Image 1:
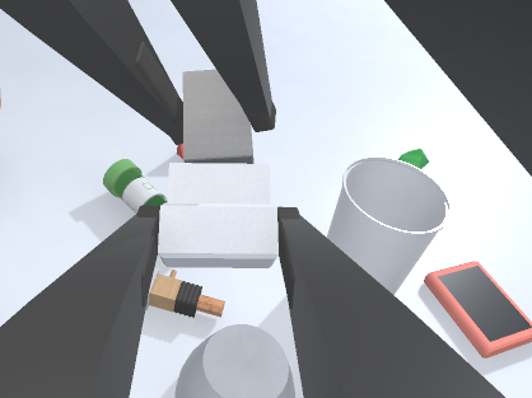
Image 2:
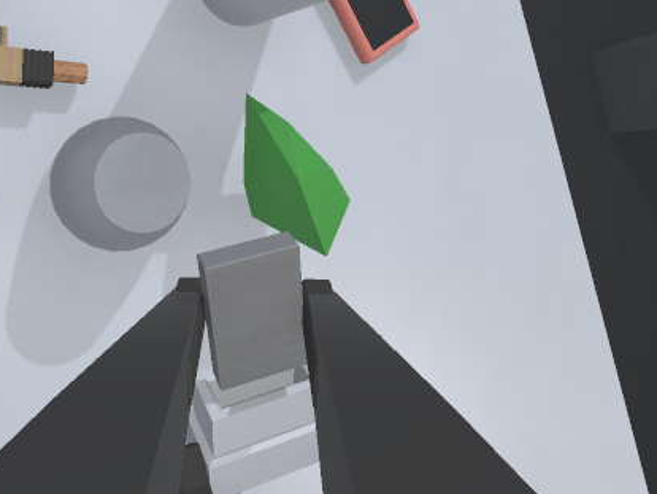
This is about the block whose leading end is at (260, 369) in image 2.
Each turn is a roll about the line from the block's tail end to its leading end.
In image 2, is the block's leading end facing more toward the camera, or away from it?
away
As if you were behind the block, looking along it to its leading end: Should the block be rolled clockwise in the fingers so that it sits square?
yes
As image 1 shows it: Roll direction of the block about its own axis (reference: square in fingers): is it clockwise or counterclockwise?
clockwise
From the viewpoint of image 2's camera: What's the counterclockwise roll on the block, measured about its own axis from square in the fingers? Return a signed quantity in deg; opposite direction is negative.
20
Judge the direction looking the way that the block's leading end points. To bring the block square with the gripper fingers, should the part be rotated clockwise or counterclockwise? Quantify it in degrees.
20 deg clockwise
